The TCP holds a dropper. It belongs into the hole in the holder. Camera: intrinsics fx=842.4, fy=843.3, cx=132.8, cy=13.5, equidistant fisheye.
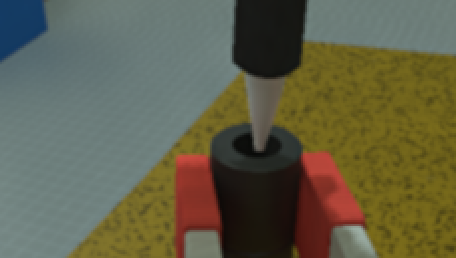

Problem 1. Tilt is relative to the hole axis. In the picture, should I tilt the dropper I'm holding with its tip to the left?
No
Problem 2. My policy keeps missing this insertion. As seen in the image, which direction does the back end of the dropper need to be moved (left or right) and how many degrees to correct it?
Left, 2 degrees
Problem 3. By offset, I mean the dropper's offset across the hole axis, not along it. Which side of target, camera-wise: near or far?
Near.
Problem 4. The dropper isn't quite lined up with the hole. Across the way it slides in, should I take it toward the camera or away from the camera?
away
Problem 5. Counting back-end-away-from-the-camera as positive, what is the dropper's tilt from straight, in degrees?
-5 degrees
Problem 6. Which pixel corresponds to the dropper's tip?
x=259, y=148
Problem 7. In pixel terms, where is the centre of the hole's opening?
x=256, y=144
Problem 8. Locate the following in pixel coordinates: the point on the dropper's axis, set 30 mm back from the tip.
x=270, y=16
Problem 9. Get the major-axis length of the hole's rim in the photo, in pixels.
50 px
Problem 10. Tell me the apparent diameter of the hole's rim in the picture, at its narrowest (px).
26 px
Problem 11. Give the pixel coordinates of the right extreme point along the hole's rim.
x=281, y=145
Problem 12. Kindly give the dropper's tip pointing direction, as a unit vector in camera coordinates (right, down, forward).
[0.01, 0.89, 0.47]
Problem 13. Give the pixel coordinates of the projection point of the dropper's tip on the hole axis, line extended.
x=257, y=138
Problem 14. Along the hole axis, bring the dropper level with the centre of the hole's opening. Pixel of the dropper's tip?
x=258, y=154
